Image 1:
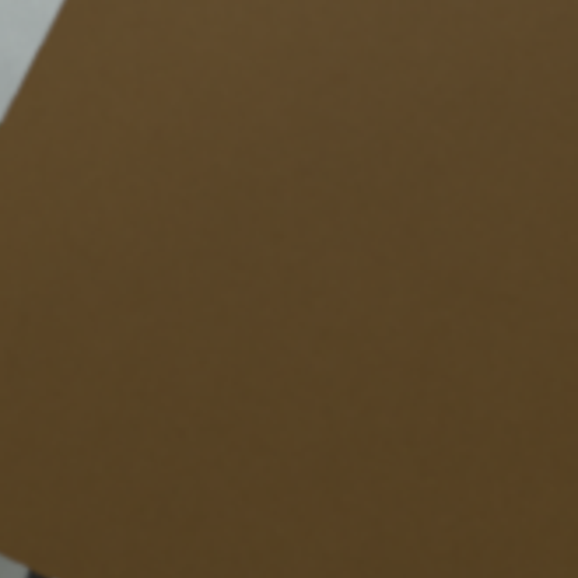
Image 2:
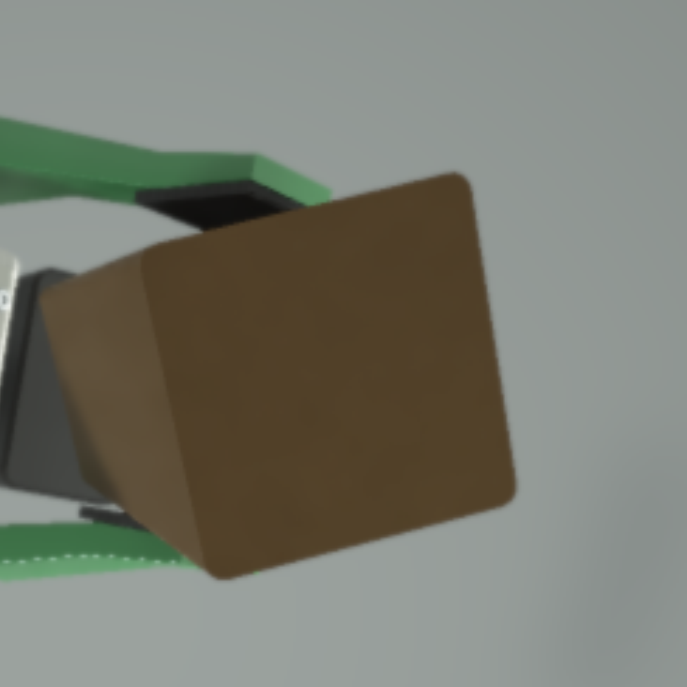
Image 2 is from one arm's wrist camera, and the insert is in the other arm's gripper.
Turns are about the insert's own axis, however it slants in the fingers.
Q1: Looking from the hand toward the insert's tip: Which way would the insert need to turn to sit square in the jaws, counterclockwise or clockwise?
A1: Counterclockwise
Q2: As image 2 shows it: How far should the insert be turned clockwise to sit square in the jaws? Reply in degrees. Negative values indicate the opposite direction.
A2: 24
